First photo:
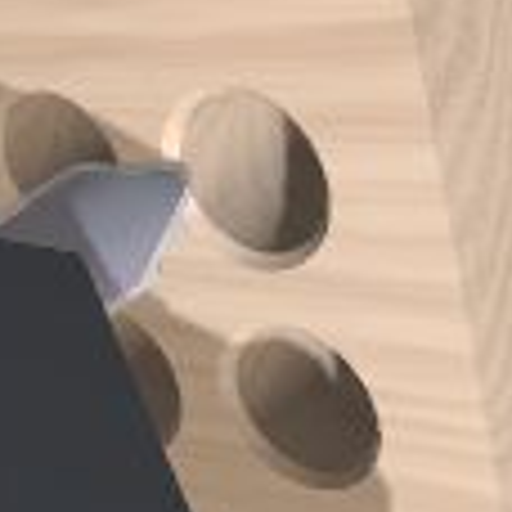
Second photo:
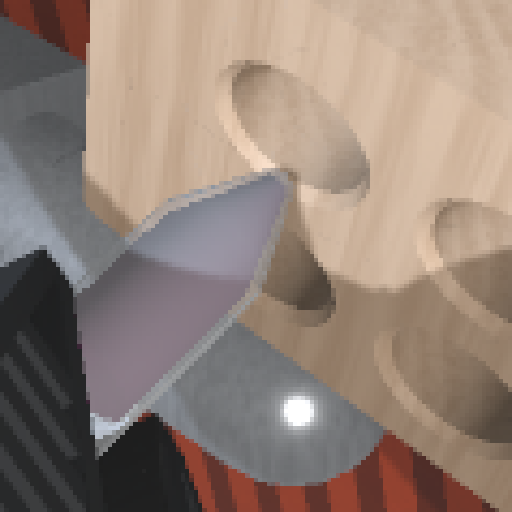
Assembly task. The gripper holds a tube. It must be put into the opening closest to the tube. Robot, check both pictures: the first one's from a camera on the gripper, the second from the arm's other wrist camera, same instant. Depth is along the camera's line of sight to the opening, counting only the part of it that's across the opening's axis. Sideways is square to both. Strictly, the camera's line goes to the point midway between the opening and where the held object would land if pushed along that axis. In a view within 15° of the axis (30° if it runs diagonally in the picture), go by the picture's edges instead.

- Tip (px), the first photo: [179, 180]
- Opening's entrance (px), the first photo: [243, 180]
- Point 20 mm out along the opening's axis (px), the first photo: [87, 290]
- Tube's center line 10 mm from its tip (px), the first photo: [108, 227]
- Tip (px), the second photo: [280, 180]
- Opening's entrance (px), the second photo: [289, 136]
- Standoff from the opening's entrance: 0.2 mm
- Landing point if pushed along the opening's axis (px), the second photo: [282, 179]
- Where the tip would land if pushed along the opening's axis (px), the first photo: [180, 178]
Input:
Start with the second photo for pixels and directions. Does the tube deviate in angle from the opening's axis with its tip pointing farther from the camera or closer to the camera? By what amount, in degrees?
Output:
Farther, 2 degrees
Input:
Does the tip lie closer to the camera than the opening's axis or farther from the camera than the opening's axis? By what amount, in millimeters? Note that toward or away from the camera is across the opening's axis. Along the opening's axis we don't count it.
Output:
Farther, 6.3 mm
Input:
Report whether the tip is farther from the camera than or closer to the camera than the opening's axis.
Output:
Farther
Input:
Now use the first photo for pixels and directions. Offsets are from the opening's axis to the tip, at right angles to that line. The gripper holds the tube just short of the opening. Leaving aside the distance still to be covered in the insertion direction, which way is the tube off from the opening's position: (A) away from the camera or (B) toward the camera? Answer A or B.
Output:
A
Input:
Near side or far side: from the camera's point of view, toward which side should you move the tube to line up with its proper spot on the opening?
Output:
Near side
